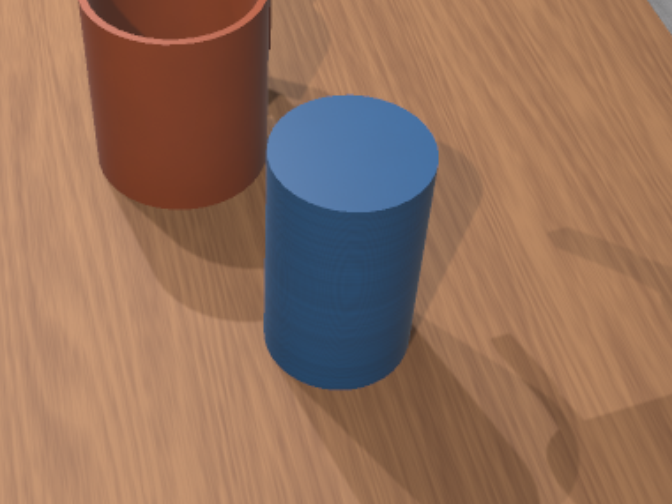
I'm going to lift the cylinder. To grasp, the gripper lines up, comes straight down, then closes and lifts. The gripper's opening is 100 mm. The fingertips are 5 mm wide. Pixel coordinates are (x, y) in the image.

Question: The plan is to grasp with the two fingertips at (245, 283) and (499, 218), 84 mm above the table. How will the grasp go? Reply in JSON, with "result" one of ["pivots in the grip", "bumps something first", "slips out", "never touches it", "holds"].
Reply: {"result": "slips out"}
